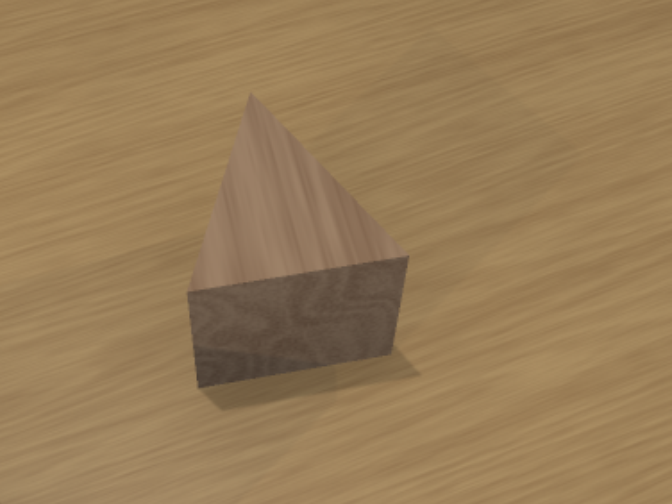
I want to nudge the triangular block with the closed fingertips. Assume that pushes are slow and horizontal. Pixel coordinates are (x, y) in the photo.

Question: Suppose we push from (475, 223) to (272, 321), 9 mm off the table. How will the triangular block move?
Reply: It slides, and turns clockwise by about 55° (seen from above).

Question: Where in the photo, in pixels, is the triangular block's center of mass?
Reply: (280, 261)
